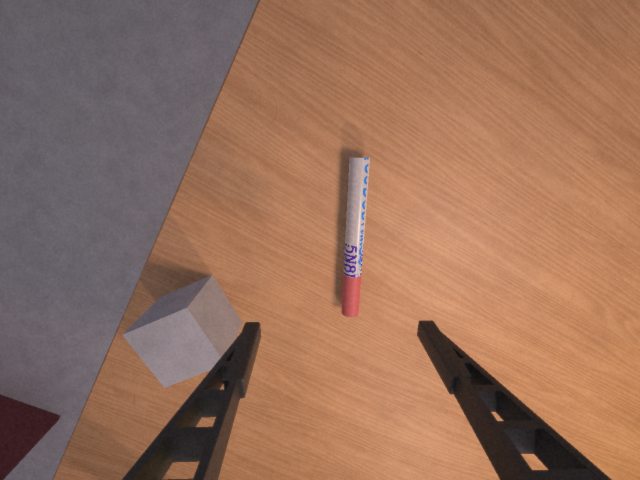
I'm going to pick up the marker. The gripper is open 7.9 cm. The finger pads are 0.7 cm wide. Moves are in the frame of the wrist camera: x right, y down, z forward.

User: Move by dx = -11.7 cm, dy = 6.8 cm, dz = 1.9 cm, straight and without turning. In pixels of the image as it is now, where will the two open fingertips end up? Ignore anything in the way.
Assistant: (61, 438) and (202, 435)

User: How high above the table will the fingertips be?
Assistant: 11.7 cm

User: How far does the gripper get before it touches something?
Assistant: All the way

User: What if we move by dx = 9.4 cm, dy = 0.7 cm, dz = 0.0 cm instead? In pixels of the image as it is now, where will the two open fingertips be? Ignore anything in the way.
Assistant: (449, 343) and (602, 341)

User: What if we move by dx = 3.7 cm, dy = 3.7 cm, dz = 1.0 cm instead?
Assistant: (334, 392) and (479, 390)

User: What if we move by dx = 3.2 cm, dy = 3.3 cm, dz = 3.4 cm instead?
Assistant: (323, 365) and (449, 364)

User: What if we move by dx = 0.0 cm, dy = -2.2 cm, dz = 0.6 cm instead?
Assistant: (263, 283) and (413, 282)
